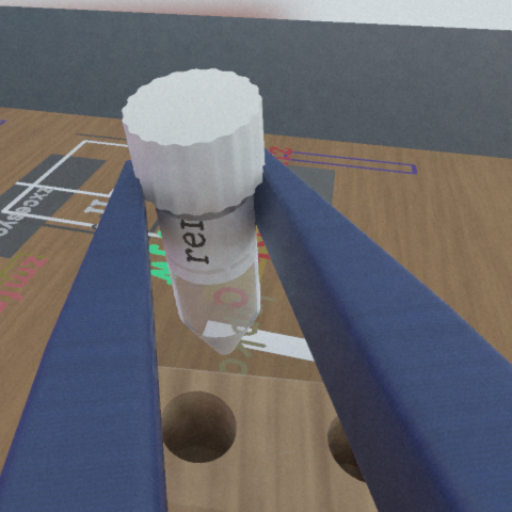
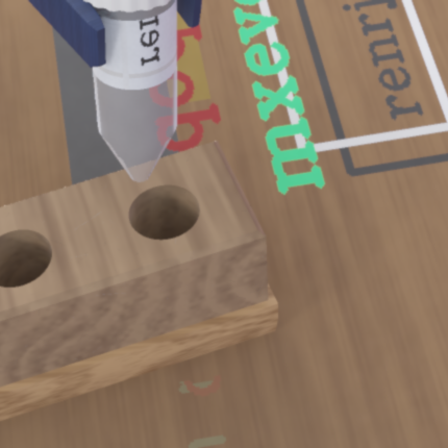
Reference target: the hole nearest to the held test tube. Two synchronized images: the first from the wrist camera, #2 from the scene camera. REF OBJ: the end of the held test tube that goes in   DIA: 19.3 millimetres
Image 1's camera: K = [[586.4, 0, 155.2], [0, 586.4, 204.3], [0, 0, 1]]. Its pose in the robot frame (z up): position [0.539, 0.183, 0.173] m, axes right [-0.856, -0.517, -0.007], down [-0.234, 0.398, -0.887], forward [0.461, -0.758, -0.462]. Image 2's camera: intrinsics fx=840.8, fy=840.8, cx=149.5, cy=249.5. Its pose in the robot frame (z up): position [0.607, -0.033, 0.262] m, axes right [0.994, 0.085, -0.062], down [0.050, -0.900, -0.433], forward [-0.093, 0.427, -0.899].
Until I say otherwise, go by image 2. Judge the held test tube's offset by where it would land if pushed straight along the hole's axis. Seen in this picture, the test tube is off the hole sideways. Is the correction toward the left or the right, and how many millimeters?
Toward the right, 4.7 mm
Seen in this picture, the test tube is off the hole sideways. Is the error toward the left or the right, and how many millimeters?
Toward the left, 4.7 mm
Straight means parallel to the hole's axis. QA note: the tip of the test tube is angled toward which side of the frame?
Left
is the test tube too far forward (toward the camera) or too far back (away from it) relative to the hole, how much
too far forward, 8.5 mm
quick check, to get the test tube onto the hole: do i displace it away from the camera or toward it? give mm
away from the camera, 8.5 mm
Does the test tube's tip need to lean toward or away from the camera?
It needs to lean away from the camera.
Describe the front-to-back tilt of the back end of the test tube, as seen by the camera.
Leaning away from the camera
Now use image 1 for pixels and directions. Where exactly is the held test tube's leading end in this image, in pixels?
(224, 346)
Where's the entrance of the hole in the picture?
(197, 425)
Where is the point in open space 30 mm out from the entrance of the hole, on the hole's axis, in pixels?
(198, 359)
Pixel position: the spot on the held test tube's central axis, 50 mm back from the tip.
(203, 196)
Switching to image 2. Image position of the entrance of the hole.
(164, 211)
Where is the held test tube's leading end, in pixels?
(139, 175)
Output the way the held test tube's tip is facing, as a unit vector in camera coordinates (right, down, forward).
[0.03, 0.67, 0.74]
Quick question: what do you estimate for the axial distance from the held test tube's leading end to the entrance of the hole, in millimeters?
25.5 mm
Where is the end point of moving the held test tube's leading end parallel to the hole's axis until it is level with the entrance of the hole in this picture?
(152, 236)
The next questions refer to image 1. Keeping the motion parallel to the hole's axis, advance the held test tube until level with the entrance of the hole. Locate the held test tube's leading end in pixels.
(221, 402)
